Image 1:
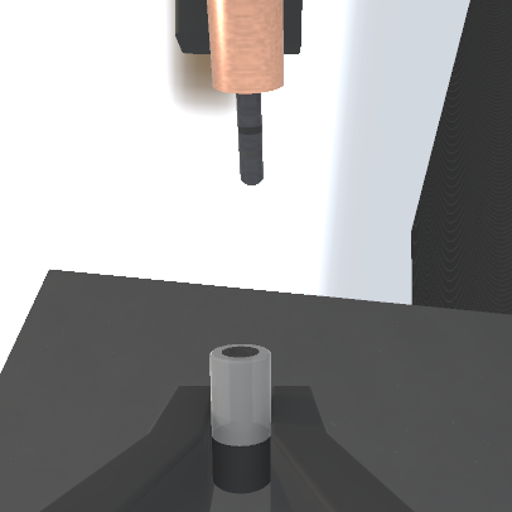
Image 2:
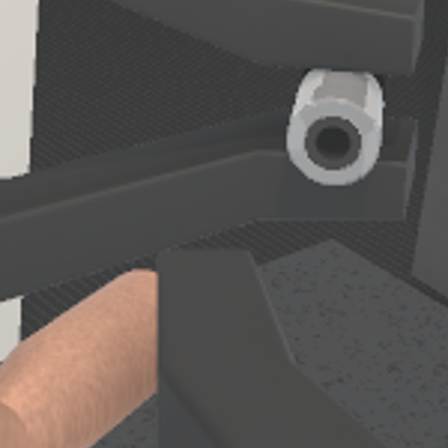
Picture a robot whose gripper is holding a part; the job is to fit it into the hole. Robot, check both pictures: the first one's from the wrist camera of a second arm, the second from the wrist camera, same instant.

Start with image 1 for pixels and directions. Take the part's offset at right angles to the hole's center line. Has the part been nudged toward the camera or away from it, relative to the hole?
Toward it
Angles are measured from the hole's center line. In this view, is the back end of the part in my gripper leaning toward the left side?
Yes
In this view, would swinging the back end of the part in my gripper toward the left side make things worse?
Yes
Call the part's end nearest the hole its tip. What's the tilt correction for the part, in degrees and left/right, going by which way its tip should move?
2° left
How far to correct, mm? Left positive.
2.2 mm
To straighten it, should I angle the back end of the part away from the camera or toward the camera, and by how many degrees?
Away from the camera, 21 degrees
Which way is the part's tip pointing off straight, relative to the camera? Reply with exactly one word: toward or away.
away
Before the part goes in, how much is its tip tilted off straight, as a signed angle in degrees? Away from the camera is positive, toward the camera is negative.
+21°
